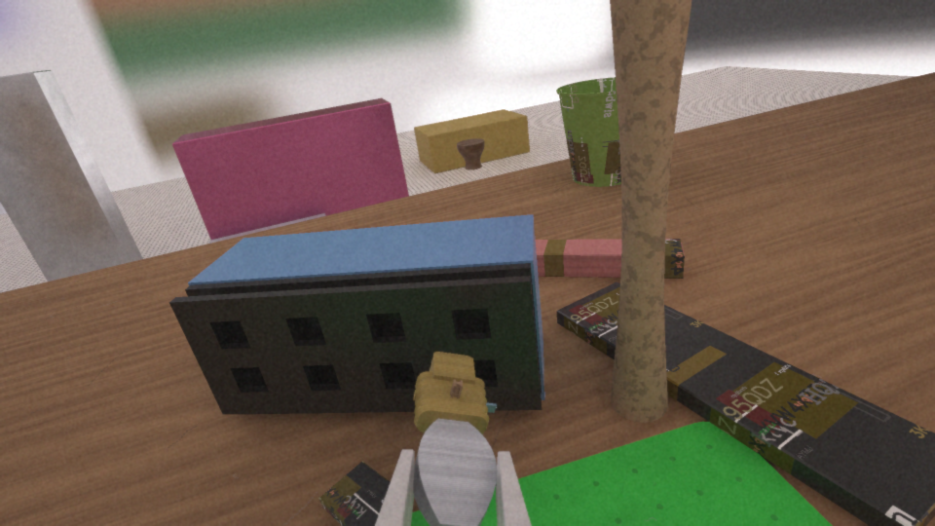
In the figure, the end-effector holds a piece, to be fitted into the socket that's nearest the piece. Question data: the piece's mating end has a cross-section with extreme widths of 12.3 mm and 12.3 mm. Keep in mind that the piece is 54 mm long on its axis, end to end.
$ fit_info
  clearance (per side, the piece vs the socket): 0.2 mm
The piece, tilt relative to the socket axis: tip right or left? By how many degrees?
10° left

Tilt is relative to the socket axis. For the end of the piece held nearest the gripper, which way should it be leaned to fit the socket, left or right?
left

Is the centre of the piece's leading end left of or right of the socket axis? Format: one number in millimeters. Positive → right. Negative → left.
-4

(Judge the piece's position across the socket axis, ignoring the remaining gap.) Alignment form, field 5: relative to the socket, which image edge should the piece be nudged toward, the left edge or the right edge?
Right edge

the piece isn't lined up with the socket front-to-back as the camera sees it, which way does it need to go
forward, toward the camera

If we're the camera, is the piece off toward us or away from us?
away from us

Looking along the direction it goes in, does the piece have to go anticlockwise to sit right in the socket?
Yes

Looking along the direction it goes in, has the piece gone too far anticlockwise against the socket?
No

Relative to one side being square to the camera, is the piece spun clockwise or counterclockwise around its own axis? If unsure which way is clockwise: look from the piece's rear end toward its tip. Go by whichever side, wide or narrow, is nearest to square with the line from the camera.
Clockwise

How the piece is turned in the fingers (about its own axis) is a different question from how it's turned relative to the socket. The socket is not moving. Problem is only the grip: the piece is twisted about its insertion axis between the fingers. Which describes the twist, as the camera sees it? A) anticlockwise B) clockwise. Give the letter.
B

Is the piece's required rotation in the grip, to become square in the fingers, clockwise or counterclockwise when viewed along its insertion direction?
Counterclockwise
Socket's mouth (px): (471, 324)
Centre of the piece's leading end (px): (449, 365)
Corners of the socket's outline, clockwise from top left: (451, 310), (487, 308), (491, 338), (456, 339)
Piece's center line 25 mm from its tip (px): (452, 426)
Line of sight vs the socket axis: 35°
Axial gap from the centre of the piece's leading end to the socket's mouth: 20 mm
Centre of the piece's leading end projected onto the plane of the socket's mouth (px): (458, 328)
